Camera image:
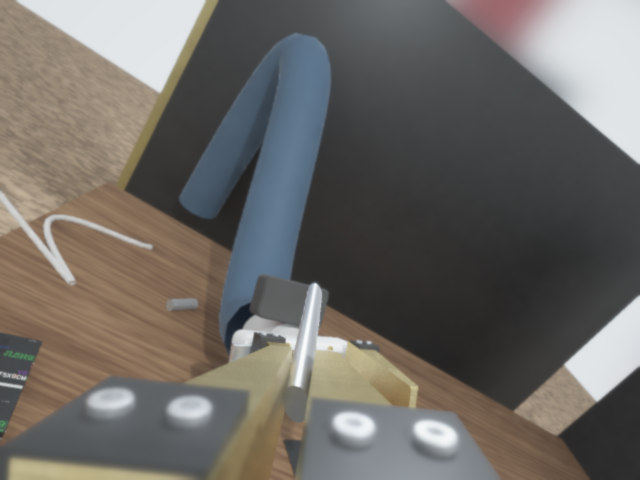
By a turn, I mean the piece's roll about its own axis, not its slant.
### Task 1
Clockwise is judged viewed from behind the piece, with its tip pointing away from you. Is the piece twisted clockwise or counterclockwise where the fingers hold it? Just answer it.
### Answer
counterclockwise
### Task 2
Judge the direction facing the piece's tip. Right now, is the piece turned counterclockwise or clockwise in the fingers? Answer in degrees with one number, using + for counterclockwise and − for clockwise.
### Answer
-14.3
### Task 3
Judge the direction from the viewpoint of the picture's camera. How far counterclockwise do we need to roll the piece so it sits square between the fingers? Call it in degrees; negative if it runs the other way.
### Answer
-14.3
